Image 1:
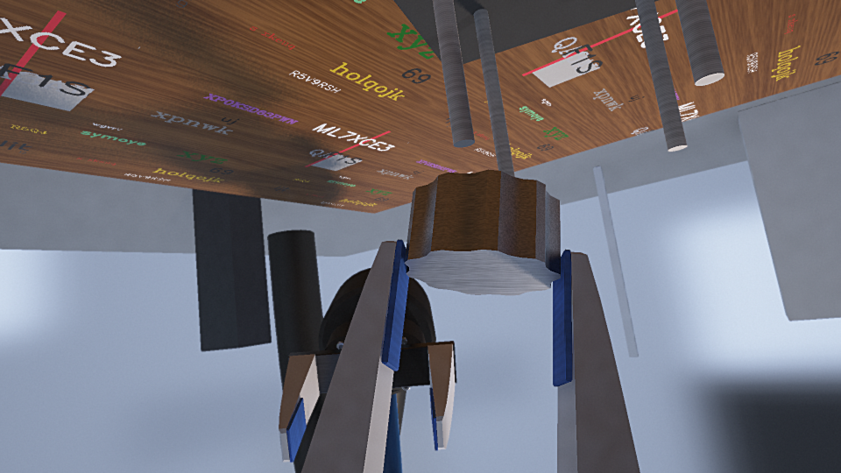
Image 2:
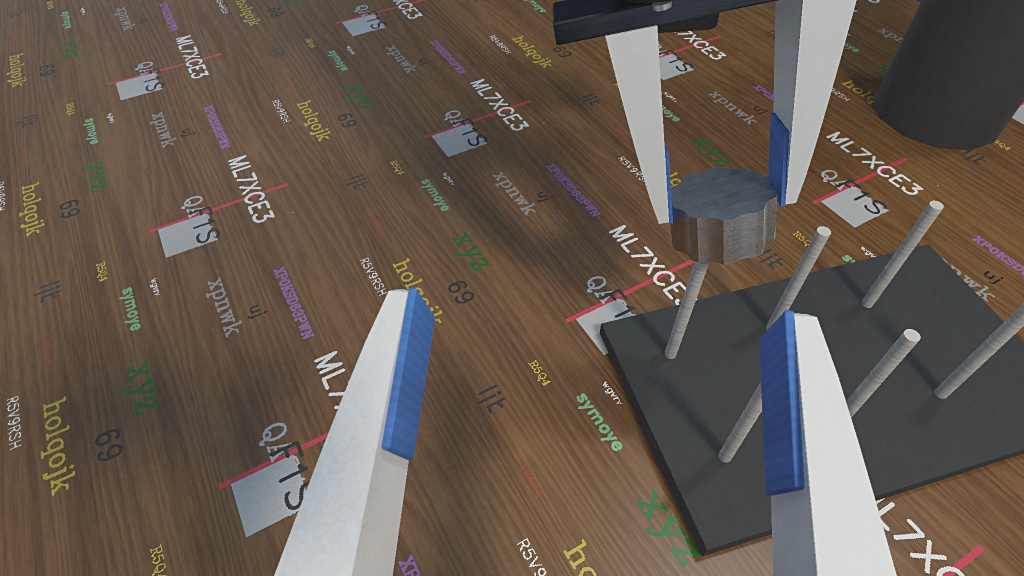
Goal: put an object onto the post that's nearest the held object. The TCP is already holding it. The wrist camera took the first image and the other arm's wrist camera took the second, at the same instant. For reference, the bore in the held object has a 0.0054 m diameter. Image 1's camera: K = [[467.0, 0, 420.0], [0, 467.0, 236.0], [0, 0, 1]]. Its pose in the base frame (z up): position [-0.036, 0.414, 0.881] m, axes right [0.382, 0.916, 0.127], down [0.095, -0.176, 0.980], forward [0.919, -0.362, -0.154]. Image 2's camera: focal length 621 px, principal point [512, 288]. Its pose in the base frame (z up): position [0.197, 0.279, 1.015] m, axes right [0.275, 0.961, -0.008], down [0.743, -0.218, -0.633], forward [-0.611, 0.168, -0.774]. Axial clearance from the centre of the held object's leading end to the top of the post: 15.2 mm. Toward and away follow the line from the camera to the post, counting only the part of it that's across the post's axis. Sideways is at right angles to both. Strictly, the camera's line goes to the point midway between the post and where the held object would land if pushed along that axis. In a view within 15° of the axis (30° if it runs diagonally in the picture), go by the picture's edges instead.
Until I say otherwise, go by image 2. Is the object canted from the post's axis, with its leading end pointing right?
yes
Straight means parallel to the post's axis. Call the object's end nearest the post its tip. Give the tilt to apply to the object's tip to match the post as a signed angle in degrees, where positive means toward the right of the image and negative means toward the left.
-16°
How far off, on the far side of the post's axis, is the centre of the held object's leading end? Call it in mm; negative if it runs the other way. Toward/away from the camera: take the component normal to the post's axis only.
-1
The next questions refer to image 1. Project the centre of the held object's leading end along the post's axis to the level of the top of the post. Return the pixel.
[474, 145]
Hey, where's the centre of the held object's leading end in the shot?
[484, 206]
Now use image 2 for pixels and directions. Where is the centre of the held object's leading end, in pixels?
[721, 235]
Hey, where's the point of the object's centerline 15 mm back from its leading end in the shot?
[721, 197]
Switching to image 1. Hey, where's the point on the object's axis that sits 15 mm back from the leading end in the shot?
[480, 266]
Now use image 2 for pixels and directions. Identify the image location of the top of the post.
[703, 259]
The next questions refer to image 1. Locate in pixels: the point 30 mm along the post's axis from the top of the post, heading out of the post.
[482, 268]
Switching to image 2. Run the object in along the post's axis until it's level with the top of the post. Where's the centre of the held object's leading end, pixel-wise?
[711, 263]
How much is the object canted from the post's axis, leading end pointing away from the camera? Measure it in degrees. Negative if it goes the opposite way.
-8
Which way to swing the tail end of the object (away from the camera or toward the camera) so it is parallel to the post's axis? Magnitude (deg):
toward, 8°
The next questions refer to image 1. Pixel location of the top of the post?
[464, 143]
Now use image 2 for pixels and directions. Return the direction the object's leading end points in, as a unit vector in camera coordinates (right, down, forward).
[0.21, 0.78, 0.59]
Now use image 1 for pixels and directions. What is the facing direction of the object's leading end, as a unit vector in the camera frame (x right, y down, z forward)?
[0.10, -0.93, 0.36]
